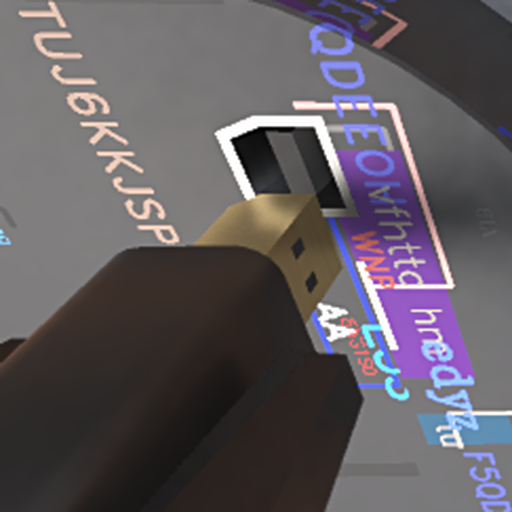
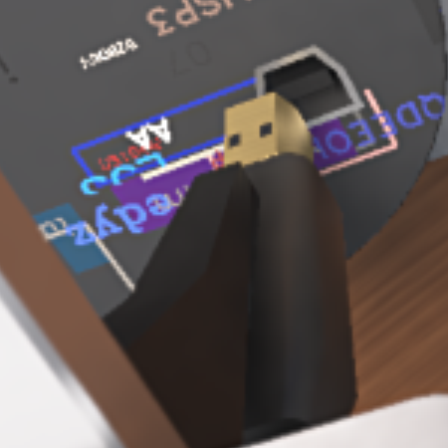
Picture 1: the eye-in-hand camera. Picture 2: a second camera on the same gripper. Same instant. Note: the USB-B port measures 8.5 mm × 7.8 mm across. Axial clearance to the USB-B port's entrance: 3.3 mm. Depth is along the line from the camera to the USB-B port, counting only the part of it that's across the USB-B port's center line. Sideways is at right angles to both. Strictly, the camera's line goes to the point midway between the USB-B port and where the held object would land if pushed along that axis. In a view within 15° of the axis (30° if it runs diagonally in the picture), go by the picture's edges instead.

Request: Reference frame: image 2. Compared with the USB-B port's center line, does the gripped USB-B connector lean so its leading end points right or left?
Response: left
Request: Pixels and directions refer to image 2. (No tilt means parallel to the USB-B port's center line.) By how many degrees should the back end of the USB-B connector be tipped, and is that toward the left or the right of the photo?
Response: 2°, toward the left.
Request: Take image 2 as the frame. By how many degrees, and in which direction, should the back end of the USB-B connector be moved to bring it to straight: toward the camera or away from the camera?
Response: 5°, toward the camera
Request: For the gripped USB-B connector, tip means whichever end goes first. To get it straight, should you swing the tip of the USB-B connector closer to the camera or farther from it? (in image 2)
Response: farther
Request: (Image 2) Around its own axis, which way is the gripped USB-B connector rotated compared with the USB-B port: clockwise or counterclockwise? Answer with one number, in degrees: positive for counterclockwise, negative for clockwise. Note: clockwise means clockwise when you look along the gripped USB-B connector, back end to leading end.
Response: -2
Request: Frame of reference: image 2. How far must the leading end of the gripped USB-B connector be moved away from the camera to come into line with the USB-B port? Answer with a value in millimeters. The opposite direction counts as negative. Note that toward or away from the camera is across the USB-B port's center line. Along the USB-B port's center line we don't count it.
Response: -2
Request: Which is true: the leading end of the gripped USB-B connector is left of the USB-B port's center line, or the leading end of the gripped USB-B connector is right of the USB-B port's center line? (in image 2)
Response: left
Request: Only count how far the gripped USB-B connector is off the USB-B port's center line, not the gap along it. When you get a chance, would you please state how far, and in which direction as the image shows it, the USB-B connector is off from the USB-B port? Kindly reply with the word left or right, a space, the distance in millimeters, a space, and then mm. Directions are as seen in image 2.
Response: left 4 mm
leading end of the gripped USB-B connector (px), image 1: [286, 231]
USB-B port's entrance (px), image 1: [287, 168]
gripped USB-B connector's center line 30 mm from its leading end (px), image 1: [82, 486]
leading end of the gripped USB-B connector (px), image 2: [263, 123]
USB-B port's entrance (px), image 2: [303, 90]
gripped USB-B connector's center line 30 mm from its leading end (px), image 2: [268, 349]
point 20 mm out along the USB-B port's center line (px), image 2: [303, 212]
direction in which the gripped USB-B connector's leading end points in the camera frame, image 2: [-0.06, -0.62, 0.79]
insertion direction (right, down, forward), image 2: [-0.03, -0.55, 0.83]
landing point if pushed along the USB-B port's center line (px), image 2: [264, 105]
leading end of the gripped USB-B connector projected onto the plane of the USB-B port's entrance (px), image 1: [305, 212]
